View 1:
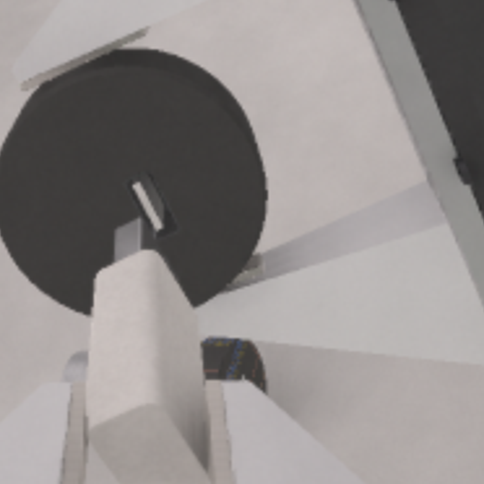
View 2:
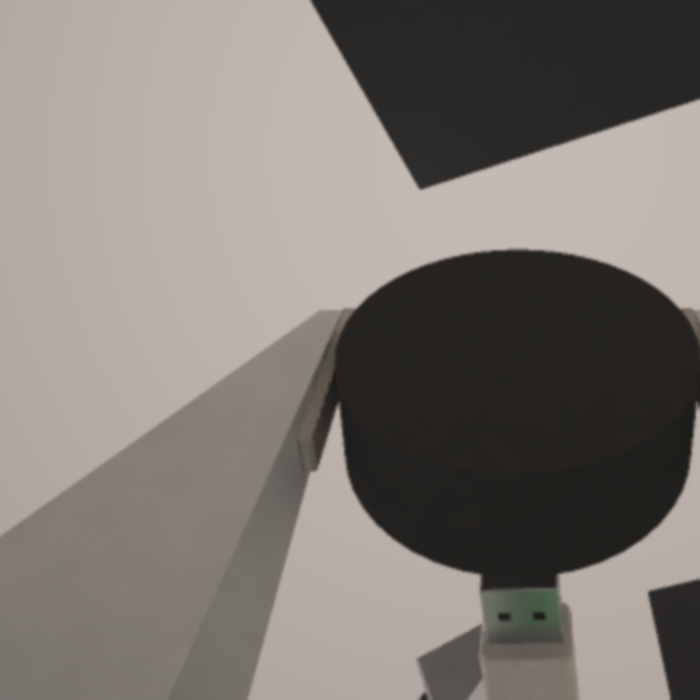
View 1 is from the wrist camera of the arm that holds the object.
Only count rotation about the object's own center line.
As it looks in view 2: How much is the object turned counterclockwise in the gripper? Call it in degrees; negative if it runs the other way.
-28.0
